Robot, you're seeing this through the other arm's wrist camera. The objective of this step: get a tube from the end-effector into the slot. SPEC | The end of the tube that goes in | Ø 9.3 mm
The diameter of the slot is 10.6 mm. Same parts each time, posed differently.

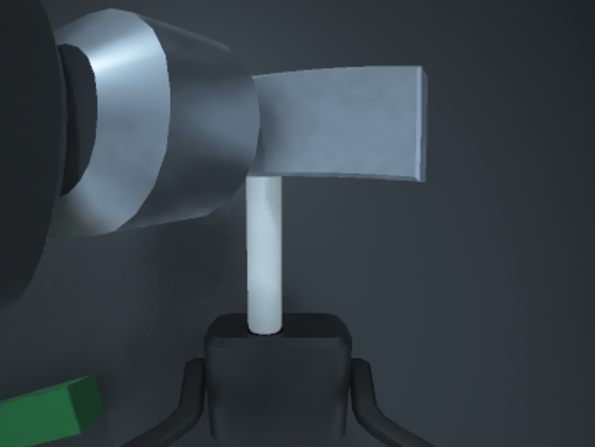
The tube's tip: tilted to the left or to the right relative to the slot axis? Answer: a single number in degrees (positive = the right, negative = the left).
0.0
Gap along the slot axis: 0 mm

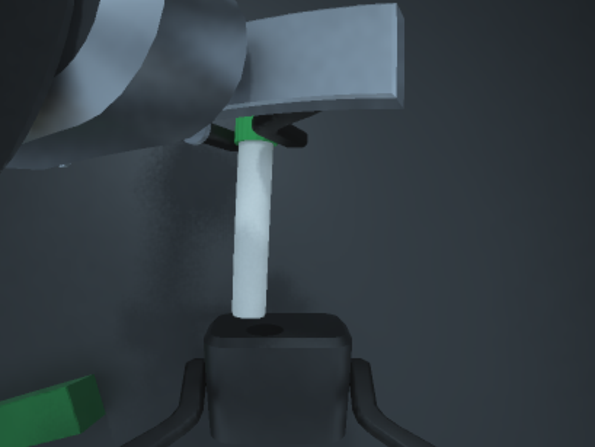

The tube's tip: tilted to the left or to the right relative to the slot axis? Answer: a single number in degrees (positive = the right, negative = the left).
-3.0
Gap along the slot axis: 5 mm

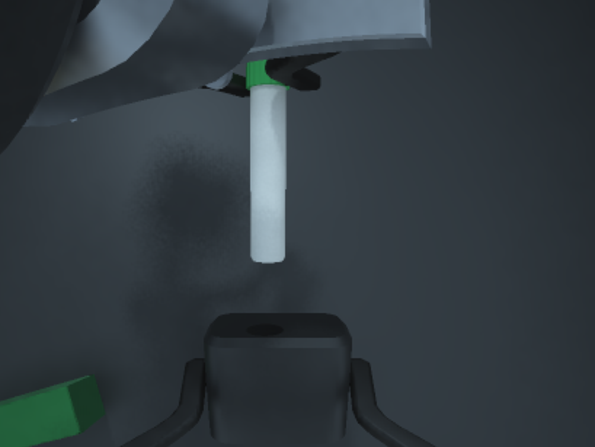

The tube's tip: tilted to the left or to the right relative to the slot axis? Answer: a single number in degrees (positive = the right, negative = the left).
-0.3
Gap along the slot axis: 20 mm

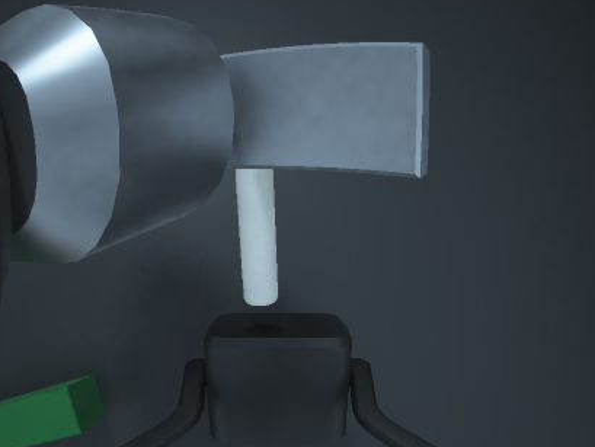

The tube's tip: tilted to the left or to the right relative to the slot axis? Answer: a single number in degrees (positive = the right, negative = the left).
2.3
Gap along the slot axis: 9 mm

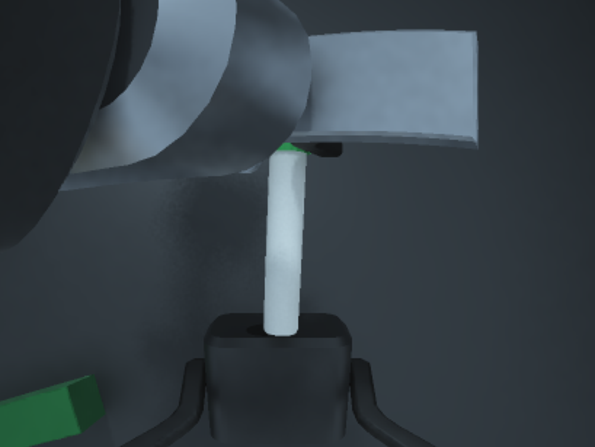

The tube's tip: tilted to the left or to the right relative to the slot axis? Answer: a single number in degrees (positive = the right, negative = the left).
-2.3
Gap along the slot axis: 1 mm

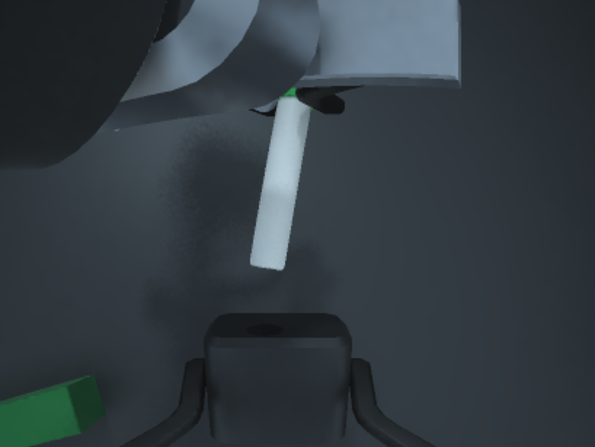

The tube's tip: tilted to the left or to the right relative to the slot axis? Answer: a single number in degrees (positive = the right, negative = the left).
-9.6
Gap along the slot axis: 18 mm

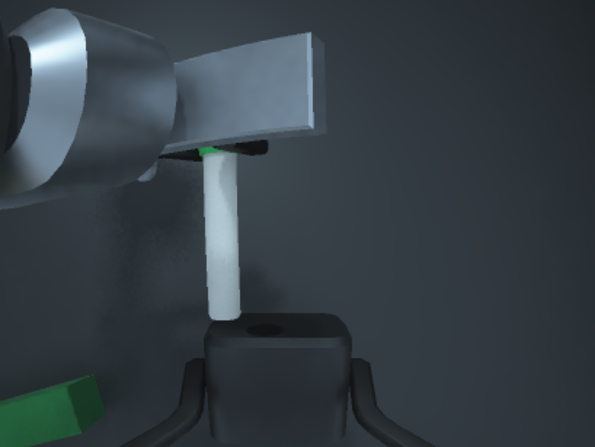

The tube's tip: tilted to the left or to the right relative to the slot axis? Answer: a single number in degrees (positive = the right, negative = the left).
0.5
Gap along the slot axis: 2 mm

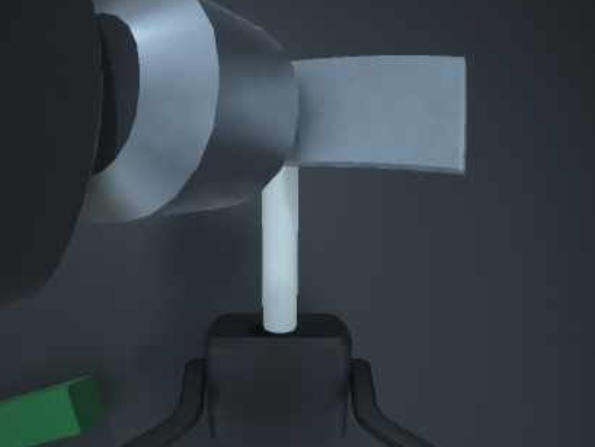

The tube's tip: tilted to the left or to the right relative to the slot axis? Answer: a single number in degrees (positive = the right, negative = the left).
0.0
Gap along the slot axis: 1 mm
